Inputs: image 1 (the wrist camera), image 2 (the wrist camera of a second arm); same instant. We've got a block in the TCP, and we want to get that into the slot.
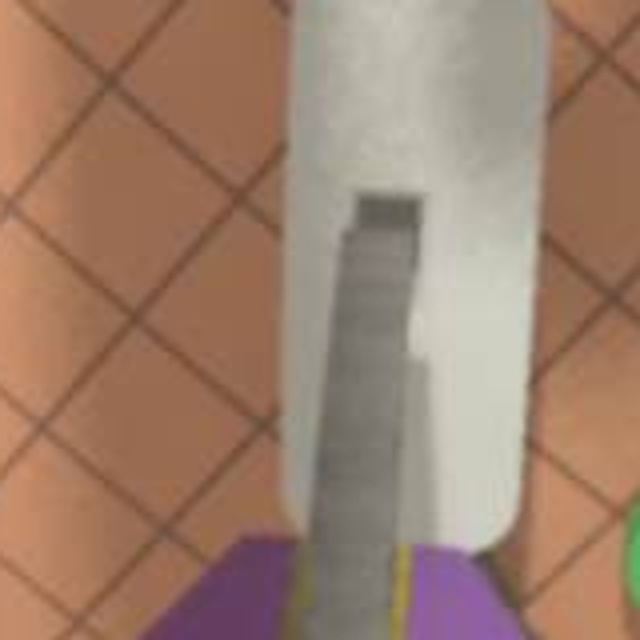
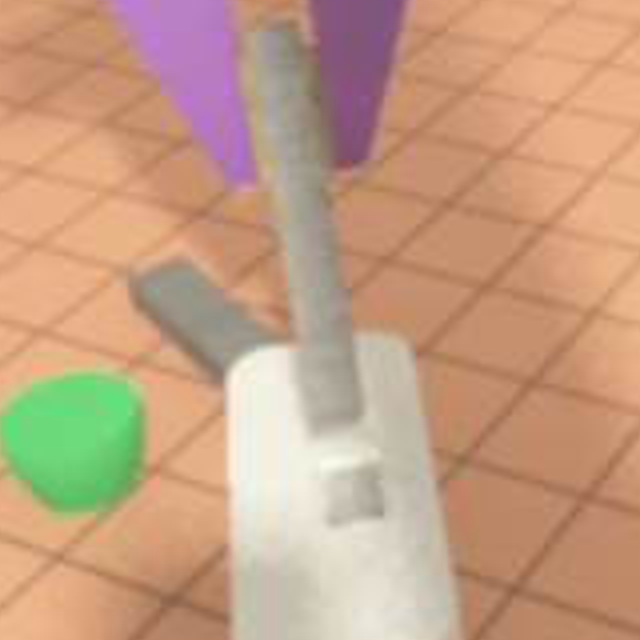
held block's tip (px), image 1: (377, 266)
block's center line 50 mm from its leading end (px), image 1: (350, 578)
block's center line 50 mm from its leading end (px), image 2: (295, 154)

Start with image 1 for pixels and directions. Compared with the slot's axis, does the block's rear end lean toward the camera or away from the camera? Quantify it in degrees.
away, 31°

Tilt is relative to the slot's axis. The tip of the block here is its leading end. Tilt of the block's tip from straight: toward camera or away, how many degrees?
Toward, 31°
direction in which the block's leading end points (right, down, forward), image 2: [0.16, 0.99, 0.05]
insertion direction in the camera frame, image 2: [0.04, 0.83, 0.56]
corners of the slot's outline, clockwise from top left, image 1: (352, 197), (422, 201), (417, 310), (348, 305)
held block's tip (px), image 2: (339, 419)
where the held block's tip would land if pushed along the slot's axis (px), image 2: (353, 500)

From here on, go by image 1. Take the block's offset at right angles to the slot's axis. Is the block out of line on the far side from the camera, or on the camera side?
On the camera side, 3.6 mm.
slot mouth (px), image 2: (352, 488)
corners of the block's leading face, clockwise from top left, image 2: (318, 419), (362, 411), (361, 419), (315, 427)
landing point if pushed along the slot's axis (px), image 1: (385, 231)
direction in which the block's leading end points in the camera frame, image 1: [-0.01, -0.62, 0.78]
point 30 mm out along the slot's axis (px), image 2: (330, 364)
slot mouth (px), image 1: (385, 254)
